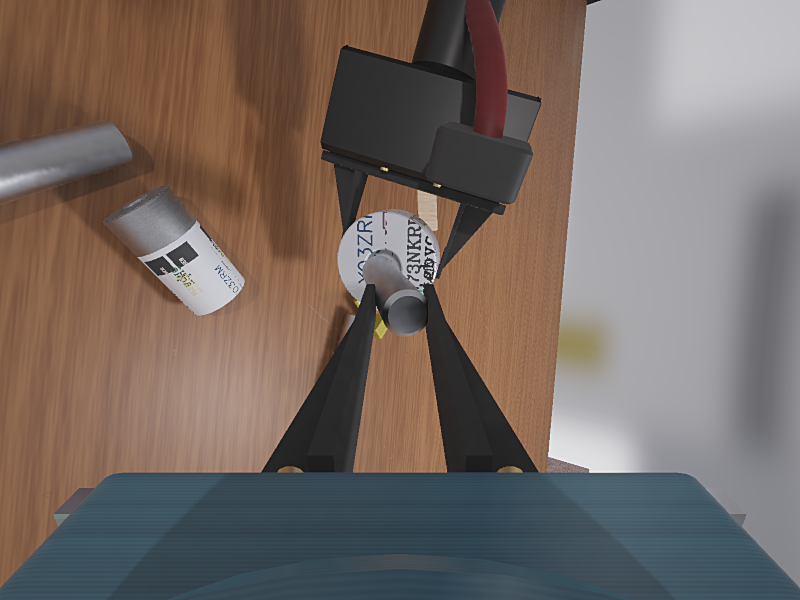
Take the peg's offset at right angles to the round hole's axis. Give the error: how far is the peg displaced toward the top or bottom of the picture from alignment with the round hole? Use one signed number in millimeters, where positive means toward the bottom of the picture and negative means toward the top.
-1.2 mm

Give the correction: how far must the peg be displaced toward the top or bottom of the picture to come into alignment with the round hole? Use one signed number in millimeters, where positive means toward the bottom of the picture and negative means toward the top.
+1.2 mm

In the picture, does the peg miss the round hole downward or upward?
It misses upward in the picture.

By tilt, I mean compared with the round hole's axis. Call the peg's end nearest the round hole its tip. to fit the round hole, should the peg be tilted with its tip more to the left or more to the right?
right

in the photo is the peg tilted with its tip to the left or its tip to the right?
left

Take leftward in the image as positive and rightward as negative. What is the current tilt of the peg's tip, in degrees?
22°
